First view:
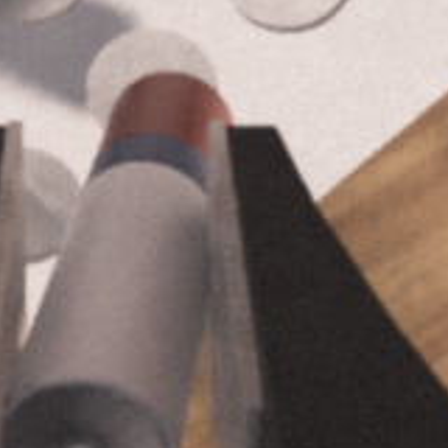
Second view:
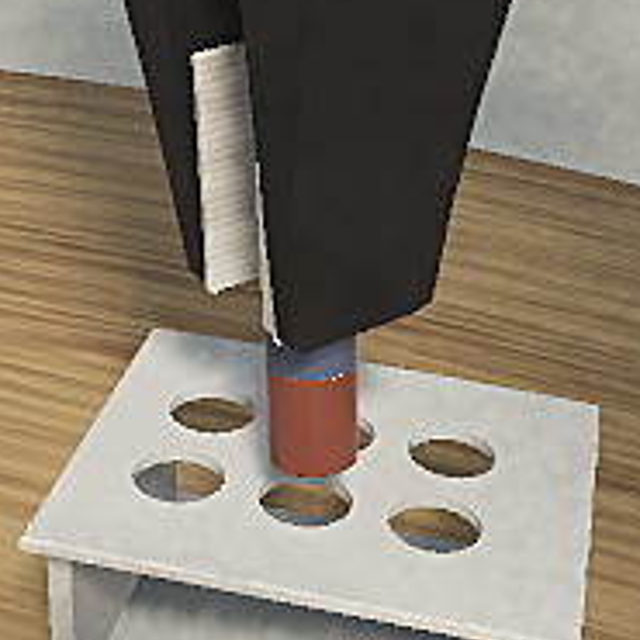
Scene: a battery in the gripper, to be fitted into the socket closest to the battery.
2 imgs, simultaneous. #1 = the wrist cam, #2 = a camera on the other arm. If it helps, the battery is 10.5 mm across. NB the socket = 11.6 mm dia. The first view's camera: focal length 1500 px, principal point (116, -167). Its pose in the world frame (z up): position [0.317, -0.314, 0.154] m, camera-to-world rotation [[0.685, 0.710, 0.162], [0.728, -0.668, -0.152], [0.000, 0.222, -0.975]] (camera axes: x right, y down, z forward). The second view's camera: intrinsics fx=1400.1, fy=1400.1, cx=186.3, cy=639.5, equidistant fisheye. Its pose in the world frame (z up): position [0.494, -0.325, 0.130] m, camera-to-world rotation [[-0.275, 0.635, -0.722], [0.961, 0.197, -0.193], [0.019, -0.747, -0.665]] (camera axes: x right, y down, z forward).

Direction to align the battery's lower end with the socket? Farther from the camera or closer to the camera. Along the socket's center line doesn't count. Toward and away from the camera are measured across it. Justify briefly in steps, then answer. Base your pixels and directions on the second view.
The second view: tip at (313, 459), socket at (305, 498)
The first view: tip at (172, 128), socket at (152, 90)
Let g be the gap along the axis, d the offset away from the second view's camera, and s the offset to the right in the second view
s ≈ 0.6 mm
In the second view it looks 4.8 mm out along the axis: 0.81 g + 0.58 d = 4.8
In the first view it looks 3.2 mm out along the axis: 0.38 g - 0.61 d - 0.69 s = 3.2
Solving: g = 7.0 mm, d = -1.5 mm
So: farther
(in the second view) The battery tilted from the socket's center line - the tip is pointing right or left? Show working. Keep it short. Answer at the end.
Tip at (313, 459)
10 mm back along its center line: (311, 382)
If it were straight, that would be at (320, 387)
The difference has a component of 8.7 px left
At about 8.73 px/mm, that's 8.7 / 8.73 = 1.0 mm
Its back end leans asin(1.0 / 10) = 6° that way, so its tip points right
So: right
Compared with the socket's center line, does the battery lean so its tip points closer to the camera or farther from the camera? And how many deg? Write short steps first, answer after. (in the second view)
Tip at (313, 459)
10 mm back along its center line: (311, 382)
If it were straight, that would be at (320, 387)
The difference has a component of 5.0 px farther from the camera
At about 4.46 px/mm, that's 5.0 / 4.46 = 1.1 mm
Its back end leans asin(1.1 / 10) = 6° that way, so its tip points closer to the camera
So: closer, 6 degrees
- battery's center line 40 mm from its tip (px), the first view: (93, 418)
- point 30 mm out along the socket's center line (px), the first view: (162, 261)
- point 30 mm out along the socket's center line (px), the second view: (323, 279)
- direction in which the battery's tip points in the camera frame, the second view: [0.07, 0.82, 0.57]
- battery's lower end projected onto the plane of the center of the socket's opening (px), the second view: (309, 506)
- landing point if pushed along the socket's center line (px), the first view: (169, 95)
